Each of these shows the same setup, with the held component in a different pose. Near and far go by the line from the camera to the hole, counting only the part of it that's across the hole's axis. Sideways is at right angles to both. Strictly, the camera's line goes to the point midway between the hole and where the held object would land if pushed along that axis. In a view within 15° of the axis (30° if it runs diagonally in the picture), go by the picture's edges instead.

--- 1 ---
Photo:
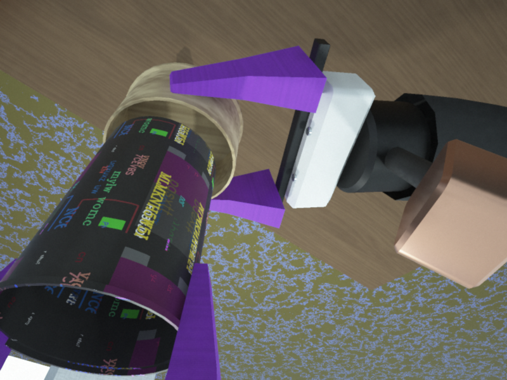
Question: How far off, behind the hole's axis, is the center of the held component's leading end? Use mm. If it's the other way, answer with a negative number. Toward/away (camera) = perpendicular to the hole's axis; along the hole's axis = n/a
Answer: -1.6
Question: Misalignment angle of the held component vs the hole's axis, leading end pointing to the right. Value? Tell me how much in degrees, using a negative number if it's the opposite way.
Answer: -0.1
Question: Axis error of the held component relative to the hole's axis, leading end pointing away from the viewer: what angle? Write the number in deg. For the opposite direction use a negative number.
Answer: 0.0
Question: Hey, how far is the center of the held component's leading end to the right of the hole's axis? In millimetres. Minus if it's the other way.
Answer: -2.6
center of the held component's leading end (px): (162, 164)
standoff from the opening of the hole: 8.5 mm

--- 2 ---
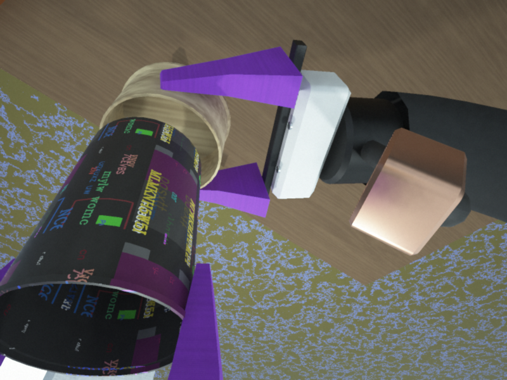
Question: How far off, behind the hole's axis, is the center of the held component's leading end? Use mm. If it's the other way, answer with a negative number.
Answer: -6.3
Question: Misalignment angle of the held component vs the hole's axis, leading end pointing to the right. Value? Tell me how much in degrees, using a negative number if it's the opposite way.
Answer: -4.8
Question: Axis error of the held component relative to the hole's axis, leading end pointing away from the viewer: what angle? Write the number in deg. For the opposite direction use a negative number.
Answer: 3.3
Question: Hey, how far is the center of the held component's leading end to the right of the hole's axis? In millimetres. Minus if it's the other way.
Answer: -3.4
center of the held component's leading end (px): (147, 165)
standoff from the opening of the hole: 23.3 mm

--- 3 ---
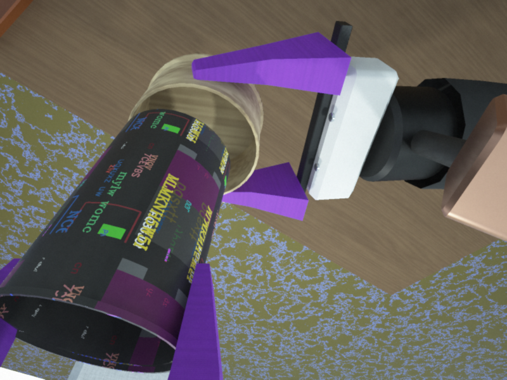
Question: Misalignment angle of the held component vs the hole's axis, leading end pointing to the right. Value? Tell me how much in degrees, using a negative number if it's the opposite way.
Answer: 2.6
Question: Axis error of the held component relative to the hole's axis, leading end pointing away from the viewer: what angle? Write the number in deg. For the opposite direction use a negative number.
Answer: -8.6
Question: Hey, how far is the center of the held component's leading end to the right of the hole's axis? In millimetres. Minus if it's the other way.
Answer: -6.2
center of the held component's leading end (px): (176, 157)
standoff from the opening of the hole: 12.2 mm

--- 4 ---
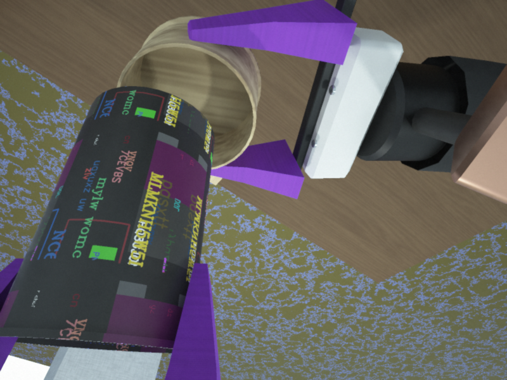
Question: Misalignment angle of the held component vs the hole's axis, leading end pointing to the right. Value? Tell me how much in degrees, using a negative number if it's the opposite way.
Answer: -8.7
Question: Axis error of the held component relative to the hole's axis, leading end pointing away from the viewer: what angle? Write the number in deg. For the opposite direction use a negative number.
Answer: -17.5
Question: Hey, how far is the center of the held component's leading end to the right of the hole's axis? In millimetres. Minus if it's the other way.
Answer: -10.1
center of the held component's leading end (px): (154, 132)
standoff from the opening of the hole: 18.5 mm

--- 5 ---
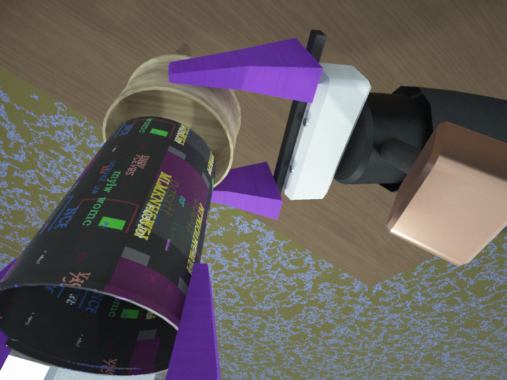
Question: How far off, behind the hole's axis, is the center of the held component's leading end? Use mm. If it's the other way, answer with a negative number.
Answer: 0.0
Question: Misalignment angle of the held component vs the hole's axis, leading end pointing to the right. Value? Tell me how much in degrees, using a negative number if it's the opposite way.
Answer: 0.0
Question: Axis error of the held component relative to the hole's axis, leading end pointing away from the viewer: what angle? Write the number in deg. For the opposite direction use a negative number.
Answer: 0.0
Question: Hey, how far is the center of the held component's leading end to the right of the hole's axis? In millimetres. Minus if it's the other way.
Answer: 0.0
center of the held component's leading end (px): (162, 164)
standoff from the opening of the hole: 14.0 mm

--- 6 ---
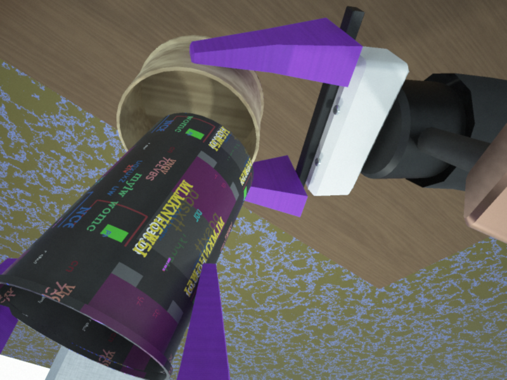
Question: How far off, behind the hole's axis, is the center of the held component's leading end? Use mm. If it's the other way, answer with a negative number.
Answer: 5.6
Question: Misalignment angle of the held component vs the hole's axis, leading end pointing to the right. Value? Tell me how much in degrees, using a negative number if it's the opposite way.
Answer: 13.4
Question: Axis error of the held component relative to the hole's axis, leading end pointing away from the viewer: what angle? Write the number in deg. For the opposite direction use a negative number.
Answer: -9.6
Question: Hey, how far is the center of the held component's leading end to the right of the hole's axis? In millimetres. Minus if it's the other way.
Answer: 8.9
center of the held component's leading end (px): (201, 162)
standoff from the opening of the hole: 7.8 mm

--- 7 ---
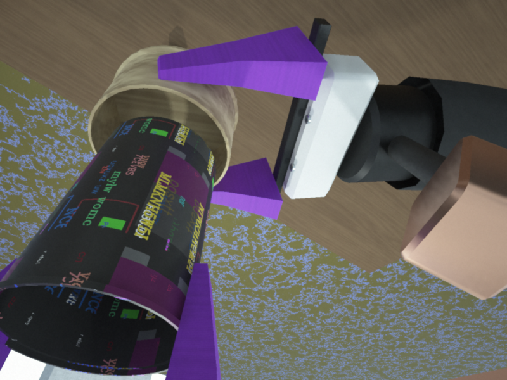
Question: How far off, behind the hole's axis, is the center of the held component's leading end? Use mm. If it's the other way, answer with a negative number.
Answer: 5.4
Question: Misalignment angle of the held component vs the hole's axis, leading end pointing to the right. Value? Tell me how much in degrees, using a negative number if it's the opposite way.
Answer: 1.9
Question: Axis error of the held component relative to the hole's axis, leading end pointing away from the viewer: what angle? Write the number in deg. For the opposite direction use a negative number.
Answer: 2.7
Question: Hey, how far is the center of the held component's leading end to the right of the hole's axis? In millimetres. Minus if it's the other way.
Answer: 3.1
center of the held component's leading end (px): (162, 164)
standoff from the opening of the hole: 3.5 mm

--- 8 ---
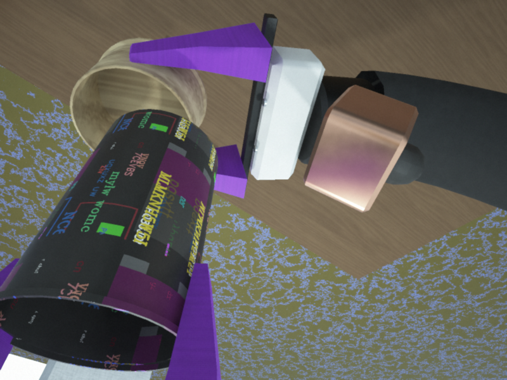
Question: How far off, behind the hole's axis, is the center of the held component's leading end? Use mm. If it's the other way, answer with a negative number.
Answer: -15.3
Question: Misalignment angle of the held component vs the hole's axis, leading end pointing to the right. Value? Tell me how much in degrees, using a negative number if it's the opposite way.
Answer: -1.5
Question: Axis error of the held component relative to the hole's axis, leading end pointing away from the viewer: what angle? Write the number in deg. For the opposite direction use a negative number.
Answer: -4.1
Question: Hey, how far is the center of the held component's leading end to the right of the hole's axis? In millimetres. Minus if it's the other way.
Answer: 20.2
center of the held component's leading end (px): (163, 157)
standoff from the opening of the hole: 31.2 mm
